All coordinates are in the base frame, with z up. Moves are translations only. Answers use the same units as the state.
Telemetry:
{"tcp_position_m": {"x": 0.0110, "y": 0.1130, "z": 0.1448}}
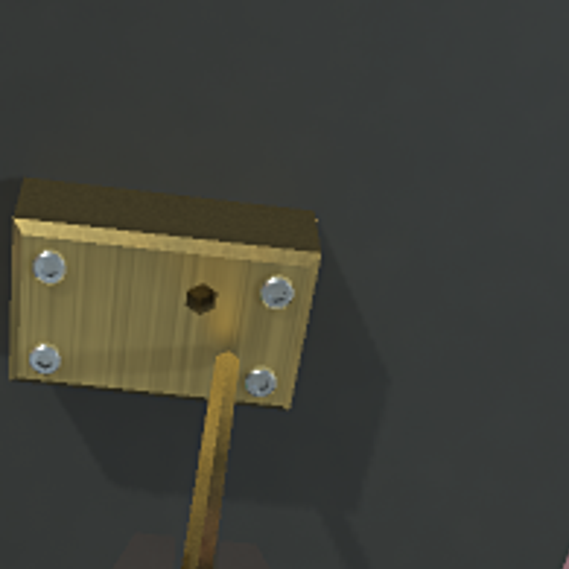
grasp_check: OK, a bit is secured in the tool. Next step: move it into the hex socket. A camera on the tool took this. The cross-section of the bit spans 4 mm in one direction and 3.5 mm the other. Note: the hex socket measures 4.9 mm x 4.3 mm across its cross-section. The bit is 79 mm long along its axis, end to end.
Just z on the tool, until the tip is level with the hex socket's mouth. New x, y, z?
{"x": 0.0110, "y": 0.1130, "z": 0.1421}
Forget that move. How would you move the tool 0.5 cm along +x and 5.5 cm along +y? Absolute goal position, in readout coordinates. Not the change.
{"x": 0.0160, "y": 0.1680, "z": 0.1448}
